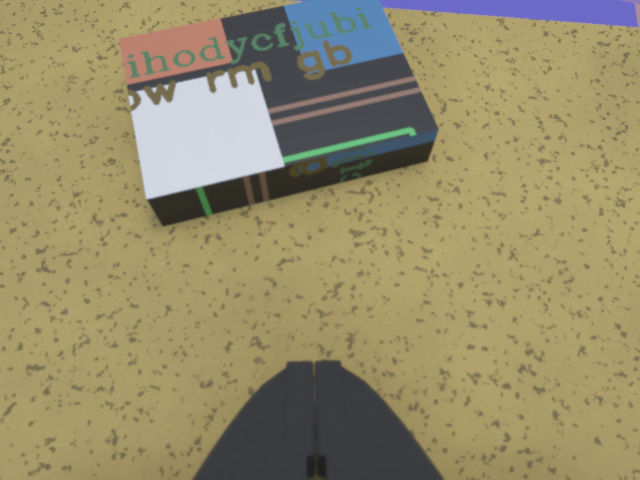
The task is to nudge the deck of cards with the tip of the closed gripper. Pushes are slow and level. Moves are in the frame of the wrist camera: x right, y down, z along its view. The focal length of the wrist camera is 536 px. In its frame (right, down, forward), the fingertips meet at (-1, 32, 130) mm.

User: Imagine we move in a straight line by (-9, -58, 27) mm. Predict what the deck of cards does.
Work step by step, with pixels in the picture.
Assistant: The push goes from (314, 371) to (284, 149).
In the picture, it goes mostly up.
The center of mass is at (273, 100). Projected to the push's height, it's at (274, 104).
The push's line passes through the center of mass.
Pushing up, through the center of mass, slides it with almost no turn.
Answer: It slides along with almost no turn.

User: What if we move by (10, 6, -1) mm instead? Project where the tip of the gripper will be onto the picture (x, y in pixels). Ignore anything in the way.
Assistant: (356, 398)

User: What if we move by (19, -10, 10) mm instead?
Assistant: (387, 323)
